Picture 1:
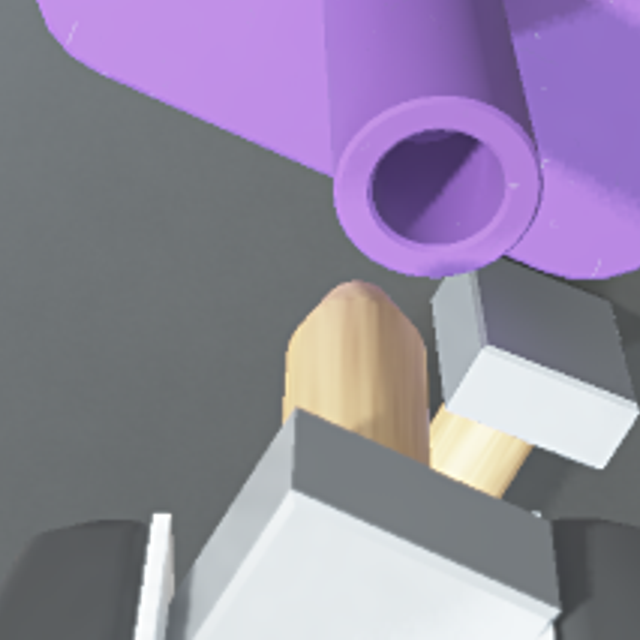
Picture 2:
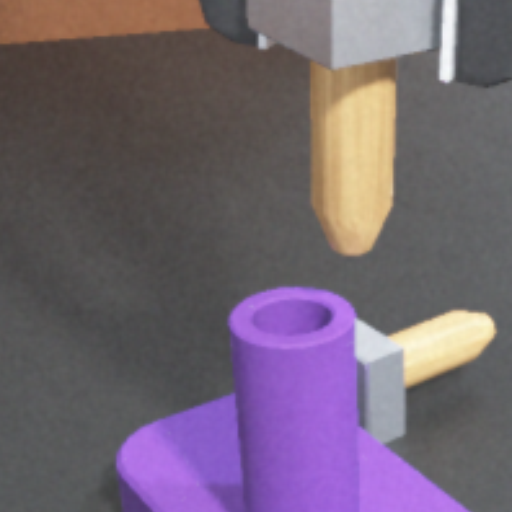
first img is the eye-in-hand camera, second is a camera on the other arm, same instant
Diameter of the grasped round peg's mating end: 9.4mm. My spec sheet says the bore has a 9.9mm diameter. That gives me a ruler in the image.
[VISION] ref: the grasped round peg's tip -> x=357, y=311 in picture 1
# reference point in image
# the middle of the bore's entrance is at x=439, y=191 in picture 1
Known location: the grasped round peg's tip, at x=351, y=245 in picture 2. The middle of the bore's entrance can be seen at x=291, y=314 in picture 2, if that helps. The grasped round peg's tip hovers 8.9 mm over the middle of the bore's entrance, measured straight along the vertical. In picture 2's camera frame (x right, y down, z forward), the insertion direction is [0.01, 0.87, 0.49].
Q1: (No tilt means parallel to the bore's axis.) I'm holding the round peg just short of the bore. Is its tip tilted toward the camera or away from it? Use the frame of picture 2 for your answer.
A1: Away from the camera.
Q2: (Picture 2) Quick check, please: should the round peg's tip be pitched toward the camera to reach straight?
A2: Yes
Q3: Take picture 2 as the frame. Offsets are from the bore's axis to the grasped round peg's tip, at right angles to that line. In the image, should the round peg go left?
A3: Yes
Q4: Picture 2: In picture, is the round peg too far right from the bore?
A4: Yes
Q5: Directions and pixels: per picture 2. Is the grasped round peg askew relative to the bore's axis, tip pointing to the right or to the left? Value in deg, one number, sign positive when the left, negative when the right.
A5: +2
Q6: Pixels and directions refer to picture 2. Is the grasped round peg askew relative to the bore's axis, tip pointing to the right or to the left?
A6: left
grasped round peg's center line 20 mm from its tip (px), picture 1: x=355, y=504
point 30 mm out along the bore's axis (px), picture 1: x=479, y=466
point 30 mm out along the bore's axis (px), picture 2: x=278, y=74
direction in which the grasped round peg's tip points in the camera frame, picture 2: [-0.02, 0.85, 0.52]
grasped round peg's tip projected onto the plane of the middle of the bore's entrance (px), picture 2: x=352, y=311
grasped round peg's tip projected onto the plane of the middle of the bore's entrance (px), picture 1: x=352, y=238
